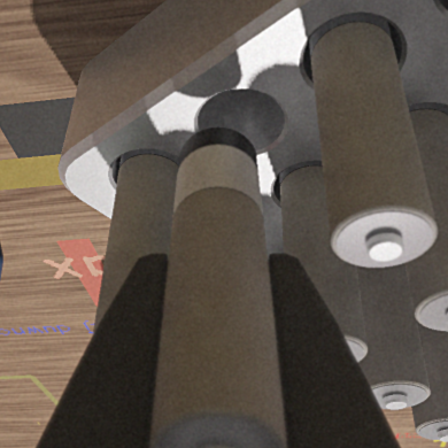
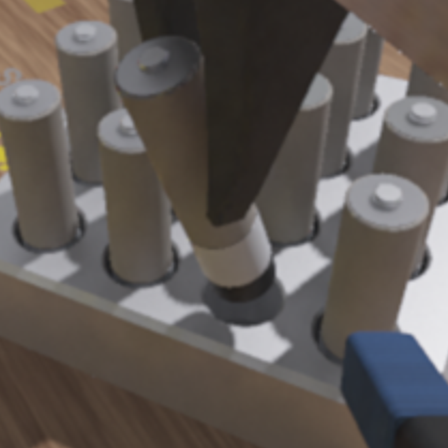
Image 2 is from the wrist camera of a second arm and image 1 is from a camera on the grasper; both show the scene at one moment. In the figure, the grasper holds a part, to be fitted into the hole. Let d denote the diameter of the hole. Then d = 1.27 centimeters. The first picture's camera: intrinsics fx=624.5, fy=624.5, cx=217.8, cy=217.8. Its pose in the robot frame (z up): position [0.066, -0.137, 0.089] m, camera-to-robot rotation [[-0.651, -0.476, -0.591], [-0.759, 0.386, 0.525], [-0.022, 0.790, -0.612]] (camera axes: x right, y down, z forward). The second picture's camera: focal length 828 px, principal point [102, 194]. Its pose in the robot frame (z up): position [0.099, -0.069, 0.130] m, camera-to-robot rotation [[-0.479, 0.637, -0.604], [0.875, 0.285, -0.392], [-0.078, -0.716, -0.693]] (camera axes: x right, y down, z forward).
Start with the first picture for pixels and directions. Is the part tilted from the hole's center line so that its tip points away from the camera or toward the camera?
Away
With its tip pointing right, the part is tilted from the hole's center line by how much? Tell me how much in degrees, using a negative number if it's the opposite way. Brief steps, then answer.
Tip at [218, 161]
30 mm back along its center line: [218, 323]
If it were straight, that would be at [211, 373]
The difference has a component of 6.8 px right
At about 10.09 px/mm, that's 6.8 / 10.09 = 0.7 mm
Its back end leans asin(0.7 / 30) = 1° that way, so its tip points left
=> -1
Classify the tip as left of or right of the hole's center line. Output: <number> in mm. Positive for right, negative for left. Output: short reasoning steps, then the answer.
Tip at [218, 161], hole at [240, 125]
Gap along the axis ≈ 9.1 mm
Pushed straight in, it lands at [219, 114]
Its miss has a component of 21.5 px left
Scale that way ≈ 6.97 px/mm
Offset = 21.5 / 6.97 = 3.1 mm
=> -3.1
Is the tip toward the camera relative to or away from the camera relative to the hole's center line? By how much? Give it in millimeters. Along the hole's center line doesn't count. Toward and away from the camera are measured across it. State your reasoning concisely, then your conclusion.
The first picture: tip at [218, 161], hole at [240, 125]
The second picture: tip at [242, 274], hole at [243, 293]
Let g be the gap along the axis, d the offset away from the first picture's camera, and s the offset to the right in the first picture
s ≈ -3.1 mm
In the first picture it looks 4.7 mm out along the axis: 0.69 g + 0.72 d + 0.02 s = 4.7
In the second picture it looks -0.2 mm across the axis (right is positive): 0.86 d - 0.51 s = -0.2
Solving: g = 9.1 mm, d = -2.1 mm
=> Toward, 2.1 mm
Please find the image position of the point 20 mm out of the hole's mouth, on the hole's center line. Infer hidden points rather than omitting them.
[241, 236]
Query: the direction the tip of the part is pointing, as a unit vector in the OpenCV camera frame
[0.00, -0.58, 0.81]
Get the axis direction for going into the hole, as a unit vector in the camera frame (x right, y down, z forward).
[0.02, -0.79, 0.61]
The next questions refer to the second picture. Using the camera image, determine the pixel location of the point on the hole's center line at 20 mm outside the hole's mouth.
[248, 207]
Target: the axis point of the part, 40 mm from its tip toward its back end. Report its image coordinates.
[165, 89]
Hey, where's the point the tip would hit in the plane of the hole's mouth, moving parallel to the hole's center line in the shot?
[240, 311]
